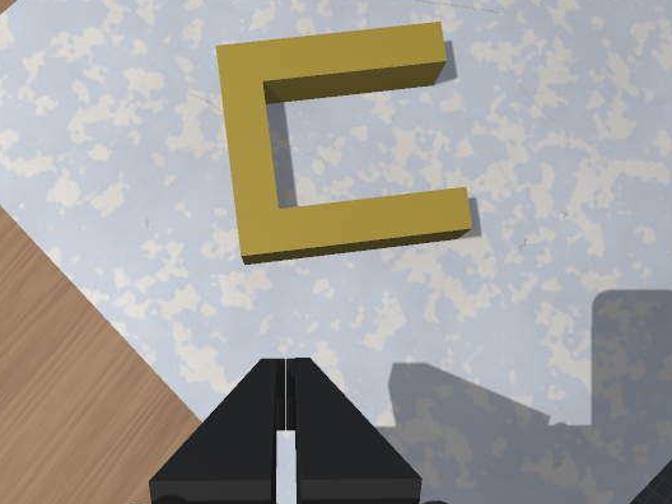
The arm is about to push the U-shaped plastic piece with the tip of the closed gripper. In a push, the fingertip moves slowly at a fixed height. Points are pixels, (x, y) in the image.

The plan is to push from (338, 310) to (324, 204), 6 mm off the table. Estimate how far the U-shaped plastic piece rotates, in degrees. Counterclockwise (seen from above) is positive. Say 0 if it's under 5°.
0
